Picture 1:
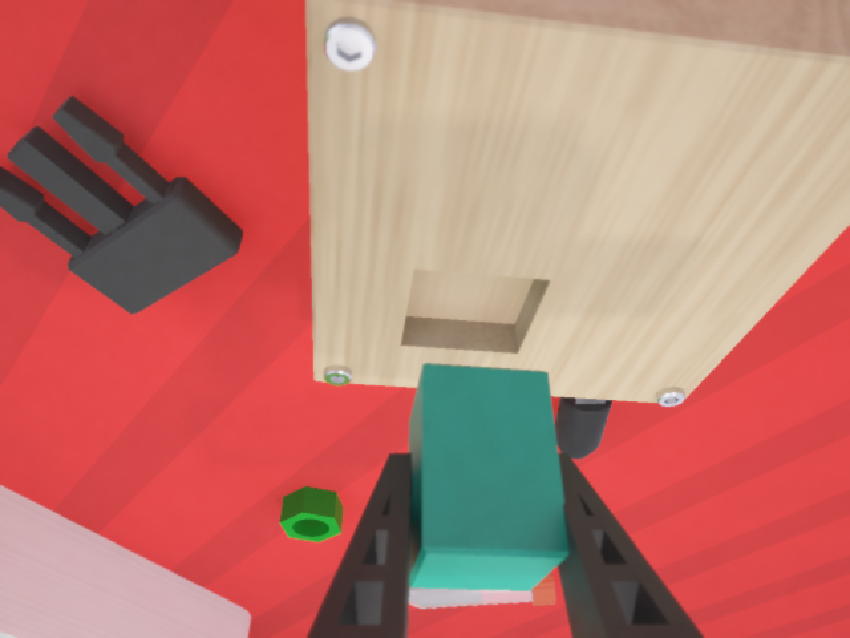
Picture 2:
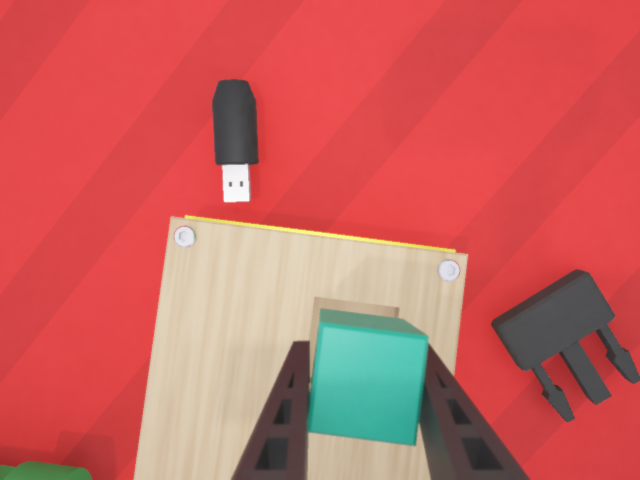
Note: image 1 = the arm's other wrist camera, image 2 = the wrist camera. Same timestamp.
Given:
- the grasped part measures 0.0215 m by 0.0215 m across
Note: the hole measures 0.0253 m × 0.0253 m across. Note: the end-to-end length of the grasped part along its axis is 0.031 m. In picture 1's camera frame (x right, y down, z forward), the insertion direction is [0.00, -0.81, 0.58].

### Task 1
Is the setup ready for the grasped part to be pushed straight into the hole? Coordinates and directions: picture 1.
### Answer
Yes. It's lined up and straight, so push it straight in.
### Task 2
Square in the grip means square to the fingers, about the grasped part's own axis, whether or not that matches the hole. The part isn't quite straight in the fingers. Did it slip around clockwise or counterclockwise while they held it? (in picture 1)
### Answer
It slipped around clockwise, 7 degrees.
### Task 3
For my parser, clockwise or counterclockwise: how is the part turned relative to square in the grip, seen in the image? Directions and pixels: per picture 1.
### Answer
clockwise
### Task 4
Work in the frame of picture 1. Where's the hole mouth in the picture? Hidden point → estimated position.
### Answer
[470, 315]
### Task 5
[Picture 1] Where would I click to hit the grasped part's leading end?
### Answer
[473, 395]
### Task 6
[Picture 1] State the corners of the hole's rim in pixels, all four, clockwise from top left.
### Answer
[414, 269], [550, 280], [517, 353], [400, 345]
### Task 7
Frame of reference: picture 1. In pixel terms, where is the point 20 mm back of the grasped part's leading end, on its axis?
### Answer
[479, 502]
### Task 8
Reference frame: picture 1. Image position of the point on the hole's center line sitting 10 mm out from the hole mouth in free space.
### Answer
[472, 358]
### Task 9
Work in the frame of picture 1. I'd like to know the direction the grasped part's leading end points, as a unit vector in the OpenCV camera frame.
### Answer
[0.00, -0.81, 0.58]
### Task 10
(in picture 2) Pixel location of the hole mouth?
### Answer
[351, 344]
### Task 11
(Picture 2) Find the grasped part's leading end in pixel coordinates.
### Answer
[356, 354]
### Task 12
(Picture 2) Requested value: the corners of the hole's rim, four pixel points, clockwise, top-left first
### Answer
[314, 296], [399, 307], [389, 393], [303, 382]
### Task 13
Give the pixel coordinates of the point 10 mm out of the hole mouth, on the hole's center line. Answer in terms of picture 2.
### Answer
[354, 351]
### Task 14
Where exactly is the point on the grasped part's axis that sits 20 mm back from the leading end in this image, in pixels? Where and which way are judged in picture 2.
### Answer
[363, 371]
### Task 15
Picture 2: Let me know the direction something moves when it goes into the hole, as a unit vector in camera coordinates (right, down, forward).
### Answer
[0.00, 0.04, 1.00]
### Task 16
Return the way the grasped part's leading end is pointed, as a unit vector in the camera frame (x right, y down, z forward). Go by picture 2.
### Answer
[0.00, 0.04, 1.00]
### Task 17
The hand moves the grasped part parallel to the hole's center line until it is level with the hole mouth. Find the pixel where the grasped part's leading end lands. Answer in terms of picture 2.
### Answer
[352, 343]
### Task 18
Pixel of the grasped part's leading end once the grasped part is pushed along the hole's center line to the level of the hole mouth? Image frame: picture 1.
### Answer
[470, 316]
